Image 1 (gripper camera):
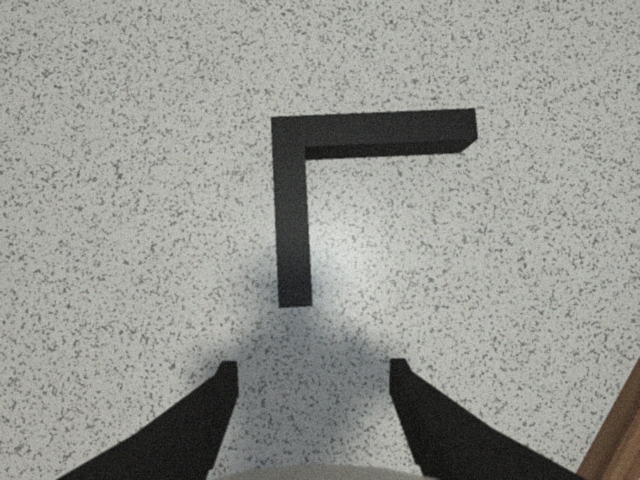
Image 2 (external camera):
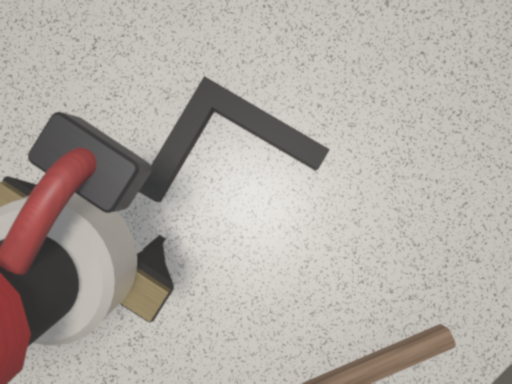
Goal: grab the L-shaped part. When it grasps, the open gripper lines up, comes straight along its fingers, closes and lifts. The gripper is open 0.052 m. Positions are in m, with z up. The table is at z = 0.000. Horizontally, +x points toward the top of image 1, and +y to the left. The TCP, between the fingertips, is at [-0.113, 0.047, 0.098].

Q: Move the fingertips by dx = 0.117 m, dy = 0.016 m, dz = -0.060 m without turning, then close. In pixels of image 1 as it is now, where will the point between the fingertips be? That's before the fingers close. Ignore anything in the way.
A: [285, 123]

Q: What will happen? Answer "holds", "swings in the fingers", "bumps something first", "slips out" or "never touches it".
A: never touches it

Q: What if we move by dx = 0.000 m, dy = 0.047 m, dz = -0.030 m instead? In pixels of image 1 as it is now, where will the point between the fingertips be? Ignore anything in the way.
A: [204, 355]

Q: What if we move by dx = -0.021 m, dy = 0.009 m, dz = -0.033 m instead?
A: [293, 402]

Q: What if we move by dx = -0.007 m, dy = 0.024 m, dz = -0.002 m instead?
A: [244, 396]

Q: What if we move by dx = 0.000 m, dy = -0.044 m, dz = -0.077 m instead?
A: [390, 334]

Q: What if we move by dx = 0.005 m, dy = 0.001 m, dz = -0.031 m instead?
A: [312, 343]

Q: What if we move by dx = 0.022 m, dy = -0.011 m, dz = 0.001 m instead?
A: [344, 312]

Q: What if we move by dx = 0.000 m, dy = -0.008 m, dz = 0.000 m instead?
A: [338, 376]
